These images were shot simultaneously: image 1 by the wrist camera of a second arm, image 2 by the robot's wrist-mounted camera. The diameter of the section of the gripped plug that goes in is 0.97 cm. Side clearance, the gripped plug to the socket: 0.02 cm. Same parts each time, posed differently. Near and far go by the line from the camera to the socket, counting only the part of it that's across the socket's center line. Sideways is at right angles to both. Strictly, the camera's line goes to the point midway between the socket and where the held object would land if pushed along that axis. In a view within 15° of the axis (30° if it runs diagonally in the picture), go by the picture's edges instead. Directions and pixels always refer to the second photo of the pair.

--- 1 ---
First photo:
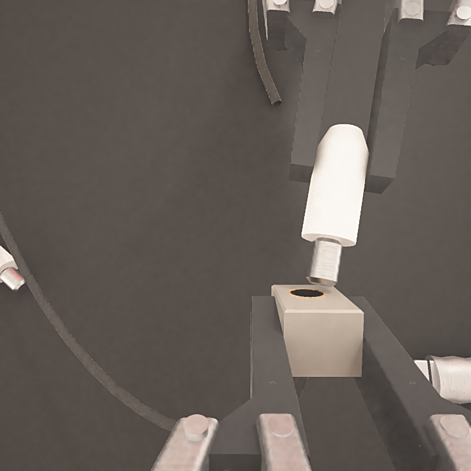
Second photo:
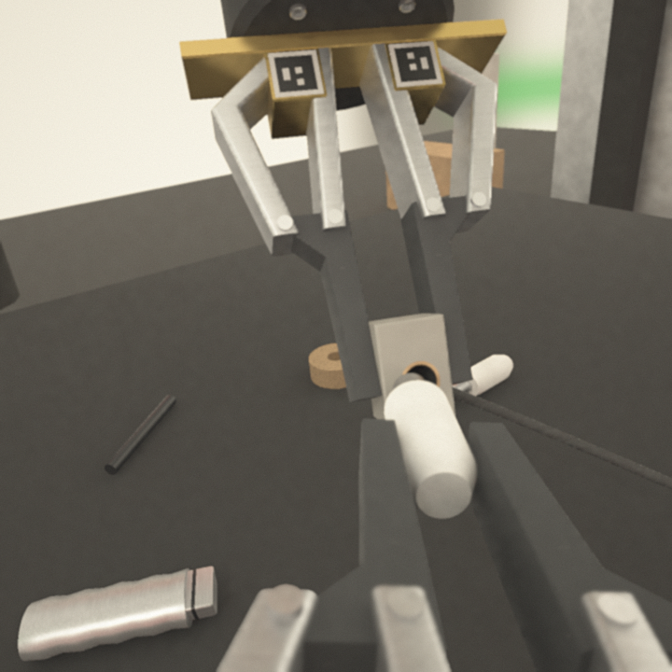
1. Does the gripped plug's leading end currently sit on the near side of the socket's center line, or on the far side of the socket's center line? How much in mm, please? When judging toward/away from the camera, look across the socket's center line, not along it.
3 mm to the near side
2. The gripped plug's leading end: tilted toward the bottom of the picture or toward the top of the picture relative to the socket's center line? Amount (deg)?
19° up

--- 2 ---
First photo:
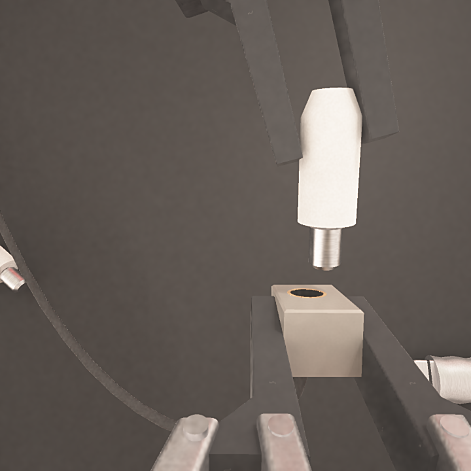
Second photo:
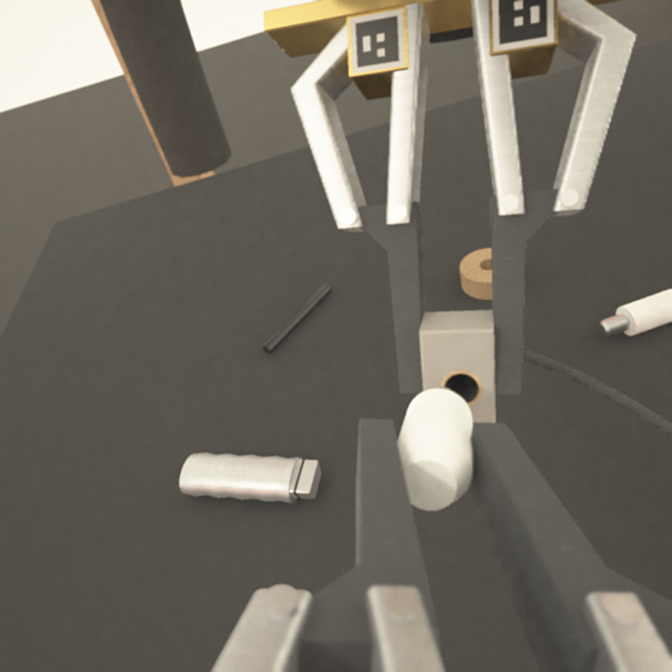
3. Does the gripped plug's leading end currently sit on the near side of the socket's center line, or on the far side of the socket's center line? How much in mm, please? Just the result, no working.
1 mm to the far side
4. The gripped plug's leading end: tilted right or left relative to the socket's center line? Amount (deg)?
0°
